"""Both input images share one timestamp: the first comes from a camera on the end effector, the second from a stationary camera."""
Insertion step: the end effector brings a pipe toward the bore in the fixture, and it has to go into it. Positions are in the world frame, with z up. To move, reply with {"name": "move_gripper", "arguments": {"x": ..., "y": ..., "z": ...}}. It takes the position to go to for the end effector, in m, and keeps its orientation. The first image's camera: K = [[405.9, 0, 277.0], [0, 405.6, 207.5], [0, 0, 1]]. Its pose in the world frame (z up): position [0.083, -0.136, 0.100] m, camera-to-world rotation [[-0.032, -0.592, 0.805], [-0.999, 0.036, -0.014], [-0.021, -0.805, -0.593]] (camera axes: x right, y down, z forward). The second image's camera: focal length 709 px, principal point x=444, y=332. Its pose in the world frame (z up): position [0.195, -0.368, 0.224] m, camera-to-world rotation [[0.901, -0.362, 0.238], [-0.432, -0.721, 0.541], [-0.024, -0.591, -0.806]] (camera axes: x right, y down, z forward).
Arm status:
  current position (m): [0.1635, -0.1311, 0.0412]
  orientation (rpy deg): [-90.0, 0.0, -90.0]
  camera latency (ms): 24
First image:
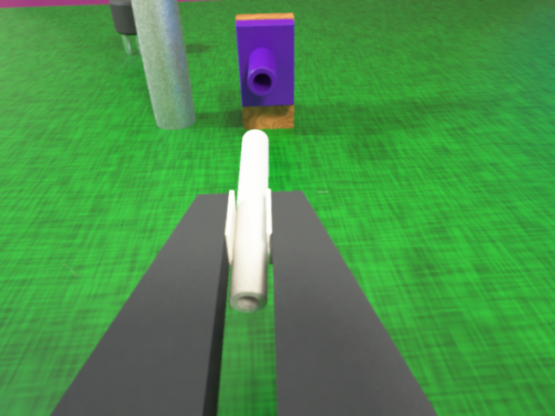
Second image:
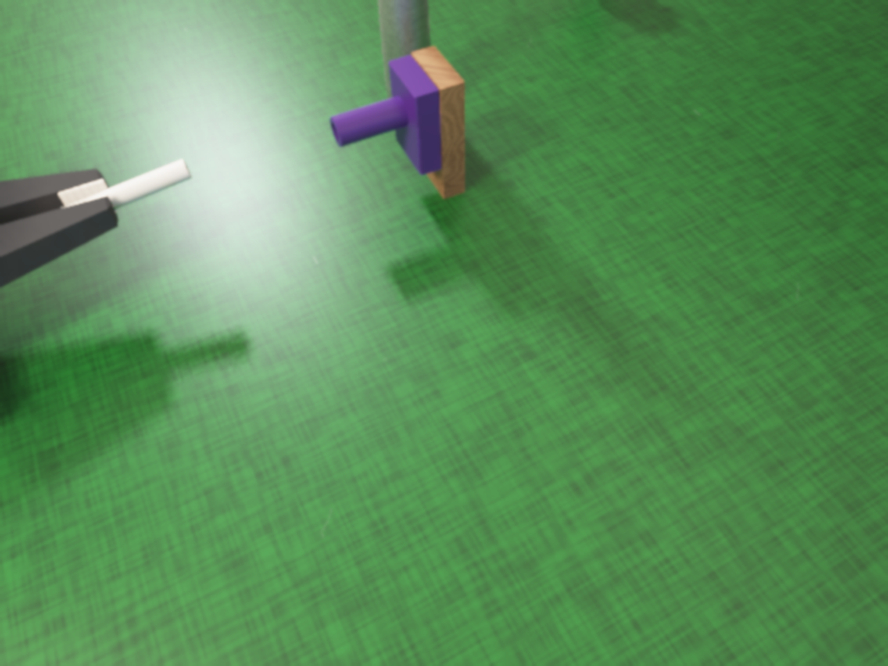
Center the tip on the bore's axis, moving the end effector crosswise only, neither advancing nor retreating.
{"name": "move_gripper", "arguments": {"x": 0.1635, "y": -0.1331, "z": 0.0384}}
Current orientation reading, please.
[-90.0, 0.0, -90.0]
